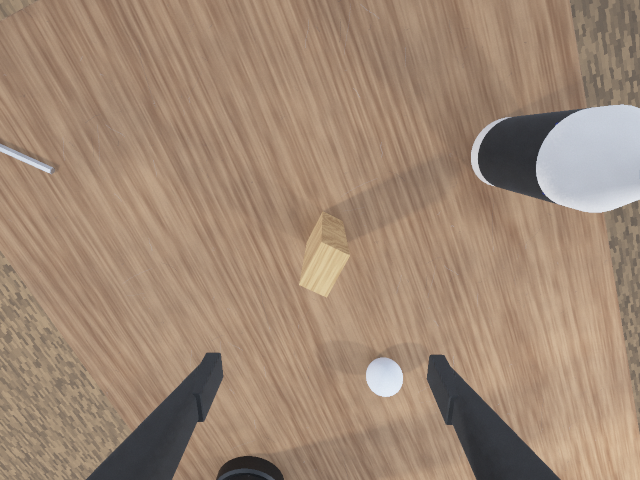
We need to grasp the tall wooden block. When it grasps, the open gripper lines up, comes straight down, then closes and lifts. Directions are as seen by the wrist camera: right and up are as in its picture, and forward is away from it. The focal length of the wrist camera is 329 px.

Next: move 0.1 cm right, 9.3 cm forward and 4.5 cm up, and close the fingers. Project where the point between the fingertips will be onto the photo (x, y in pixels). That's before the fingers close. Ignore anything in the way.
[324, 260]

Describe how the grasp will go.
It's held firmly, and lifts cleanly.
